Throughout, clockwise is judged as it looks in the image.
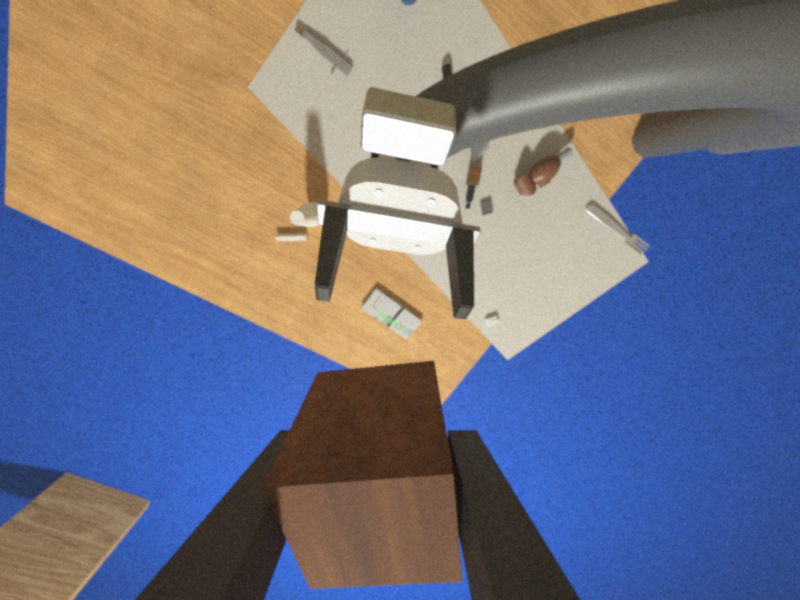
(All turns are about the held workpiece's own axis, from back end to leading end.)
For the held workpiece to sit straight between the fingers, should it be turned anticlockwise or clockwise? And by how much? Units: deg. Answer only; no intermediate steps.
8° clockwise
